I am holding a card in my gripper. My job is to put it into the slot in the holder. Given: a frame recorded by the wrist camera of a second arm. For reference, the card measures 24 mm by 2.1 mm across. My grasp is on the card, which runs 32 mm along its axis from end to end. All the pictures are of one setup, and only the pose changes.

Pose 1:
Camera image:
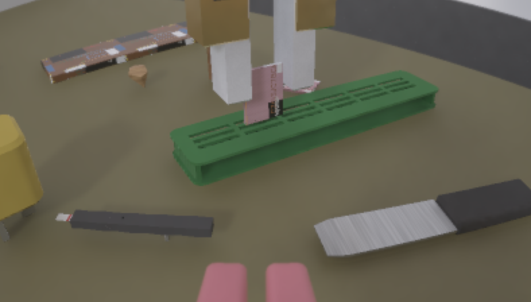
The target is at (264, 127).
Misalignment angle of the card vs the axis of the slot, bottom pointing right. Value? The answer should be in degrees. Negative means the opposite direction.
0
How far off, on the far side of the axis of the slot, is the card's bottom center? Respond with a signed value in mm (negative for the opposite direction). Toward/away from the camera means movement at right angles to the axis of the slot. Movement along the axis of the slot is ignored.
-1
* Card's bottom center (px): (263, 119)
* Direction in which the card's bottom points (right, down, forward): [0.02, 0.82, 0.57]

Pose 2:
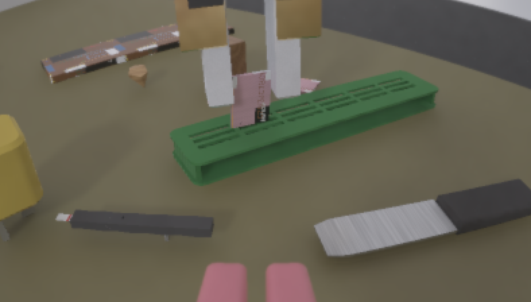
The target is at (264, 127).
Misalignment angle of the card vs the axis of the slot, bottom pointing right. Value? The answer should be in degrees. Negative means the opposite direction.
-4
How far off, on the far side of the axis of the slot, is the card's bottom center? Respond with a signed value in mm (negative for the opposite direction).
+3
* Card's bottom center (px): (249, 123)
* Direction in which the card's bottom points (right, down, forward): [-0.04, 0.81, 0.59]

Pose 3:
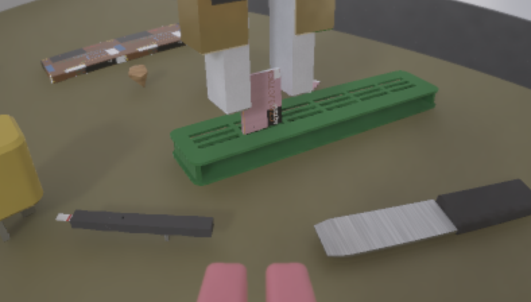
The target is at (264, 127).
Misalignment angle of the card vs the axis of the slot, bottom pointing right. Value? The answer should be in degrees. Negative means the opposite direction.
+2
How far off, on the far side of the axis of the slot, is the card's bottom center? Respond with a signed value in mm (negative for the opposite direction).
-12
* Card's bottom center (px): (262, 127)
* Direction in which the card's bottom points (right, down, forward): [0.06, 0.83, 0.55]

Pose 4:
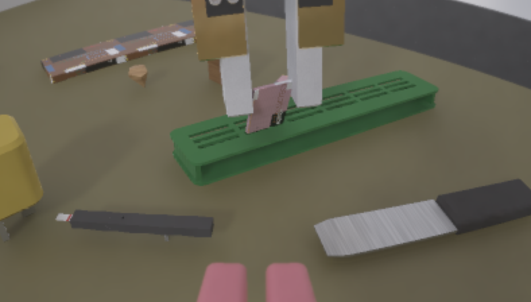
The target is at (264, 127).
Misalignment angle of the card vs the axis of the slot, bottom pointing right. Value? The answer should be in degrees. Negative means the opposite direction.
-9
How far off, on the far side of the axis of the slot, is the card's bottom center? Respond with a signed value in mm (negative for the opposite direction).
0
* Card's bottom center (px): (264, 127)
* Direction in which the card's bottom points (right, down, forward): [-0.13, 0.63, 0.77]

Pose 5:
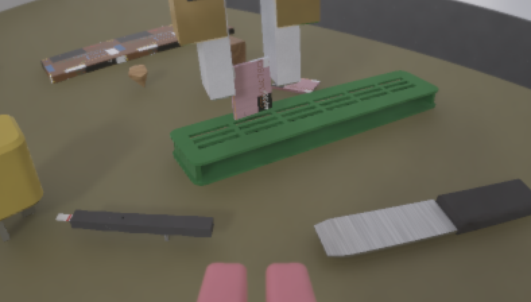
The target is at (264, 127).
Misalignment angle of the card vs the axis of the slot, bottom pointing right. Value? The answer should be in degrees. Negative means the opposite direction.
+3
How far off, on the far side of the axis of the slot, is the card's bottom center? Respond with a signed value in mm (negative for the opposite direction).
+3
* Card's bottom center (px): (253, 113)
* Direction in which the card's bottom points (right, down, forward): [0.07, 0.79, 0.61]

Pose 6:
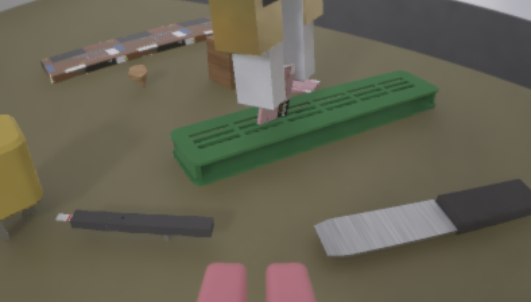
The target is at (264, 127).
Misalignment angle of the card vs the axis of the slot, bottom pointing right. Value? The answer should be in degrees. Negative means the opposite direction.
-9
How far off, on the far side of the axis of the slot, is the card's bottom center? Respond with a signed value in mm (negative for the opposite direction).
+3
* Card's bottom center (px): (272, 119)
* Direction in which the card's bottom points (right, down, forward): [-0.13, 0.83, 0.54]
